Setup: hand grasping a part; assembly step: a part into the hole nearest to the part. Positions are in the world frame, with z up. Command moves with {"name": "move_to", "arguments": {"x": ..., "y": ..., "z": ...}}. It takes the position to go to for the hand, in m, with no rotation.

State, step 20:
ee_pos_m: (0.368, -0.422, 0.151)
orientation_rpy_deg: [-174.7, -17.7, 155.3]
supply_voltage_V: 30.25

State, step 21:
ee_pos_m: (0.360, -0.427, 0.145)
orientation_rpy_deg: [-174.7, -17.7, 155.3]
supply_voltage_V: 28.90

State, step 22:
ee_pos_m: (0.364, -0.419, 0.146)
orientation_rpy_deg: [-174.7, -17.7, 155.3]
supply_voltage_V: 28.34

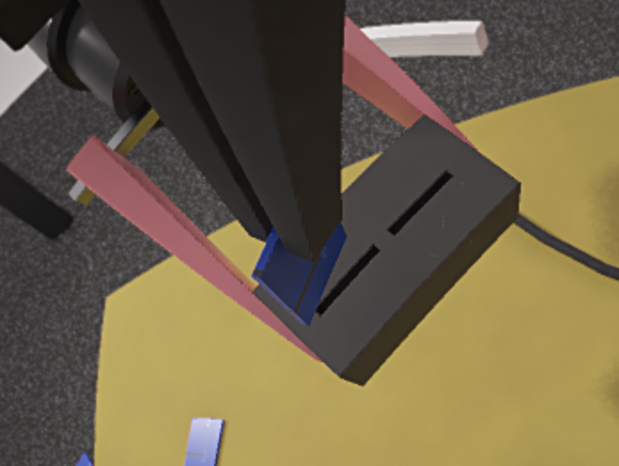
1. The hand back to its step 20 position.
{"name": "move_to", "arguments": {"x": 0.368, "y": -0.422, "z": 0.151}}
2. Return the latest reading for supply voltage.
28.34 V
